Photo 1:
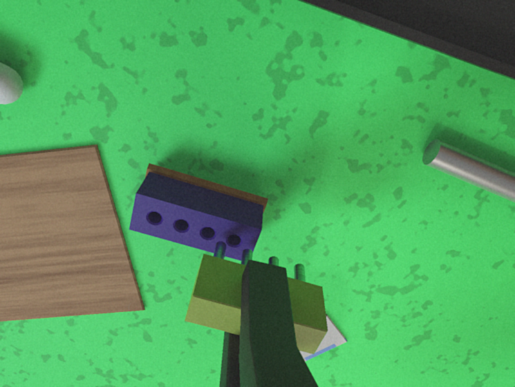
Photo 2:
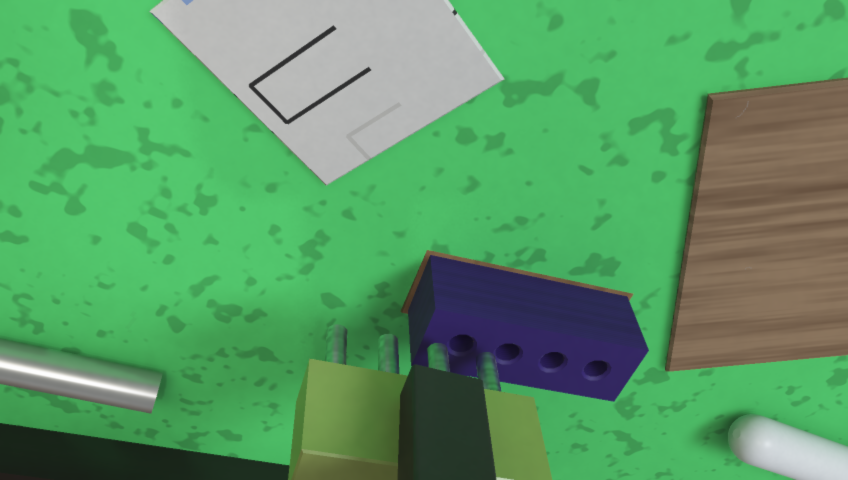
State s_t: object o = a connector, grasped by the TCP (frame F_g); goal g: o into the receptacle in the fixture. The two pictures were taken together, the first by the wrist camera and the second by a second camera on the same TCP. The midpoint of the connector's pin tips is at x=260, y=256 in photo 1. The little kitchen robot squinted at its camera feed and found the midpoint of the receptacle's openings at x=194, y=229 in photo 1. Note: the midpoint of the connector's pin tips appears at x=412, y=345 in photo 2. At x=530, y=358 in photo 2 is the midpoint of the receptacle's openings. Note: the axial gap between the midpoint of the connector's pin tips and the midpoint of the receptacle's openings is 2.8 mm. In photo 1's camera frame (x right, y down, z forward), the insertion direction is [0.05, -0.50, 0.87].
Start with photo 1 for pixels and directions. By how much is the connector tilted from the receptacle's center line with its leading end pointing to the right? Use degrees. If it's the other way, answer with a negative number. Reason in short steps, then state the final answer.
Leading end at x=260, y=256
10 mm back along its center line: x=258, y=280
If it were straight, that would be at x=259, y=280
The difference has a component of 0.0 px to the left
At about 3.68 px/mm, that's 0.0 / 3.68 = 0.0 mm
Its back end leans asin(0.0 / 10) = 0° that way
Answer: 0
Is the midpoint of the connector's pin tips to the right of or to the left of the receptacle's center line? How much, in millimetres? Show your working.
Leading end at x=260, y=256, receptacle at x=194, y=229
Gap along the axis ≈ 2.8 mm
Pushed straight in, it lands at x=260, y=250
Its miss has a component of 68.9 px to the right
Scale that way ≈ 3.39 px/mm
Offset = 68.9 / 3.39 = 20.3 mm
Answer: right, 20.3 mm
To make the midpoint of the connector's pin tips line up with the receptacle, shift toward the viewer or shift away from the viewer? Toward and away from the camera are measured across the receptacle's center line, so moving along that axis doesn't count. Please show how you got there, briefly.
Photo 1: leading end at x=260, y=256, receptacle at x=194, y=229
Photo 2: leading end at x=412, y=345, receptacle at x=530, y=358
Let g be the gap along the axis, d the offset away from photo 1's camera, and s the offset to the right in photo 1
s ≈ 20.3 mm
In photo 1 it looks 2.0 mm out along the axis: 0.6 g + 0.79 d - 0.11 s = 2.0
In photo 2 it looks -5.5 mm out along the axis: 0.74 g - 0.62 d - 0.27 s = -5.5
Solving: g = 2.7 mm, d = 3.3 mm
Answer: toward
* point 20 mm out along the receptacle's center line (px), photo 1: x=180, y=275
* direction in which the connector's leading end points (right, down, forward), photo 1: [0.06, -0.50, 0.86]
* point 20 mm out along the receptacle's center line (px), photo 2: x=553, y=460
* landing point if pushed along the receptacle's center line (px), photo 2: x=412, y=332
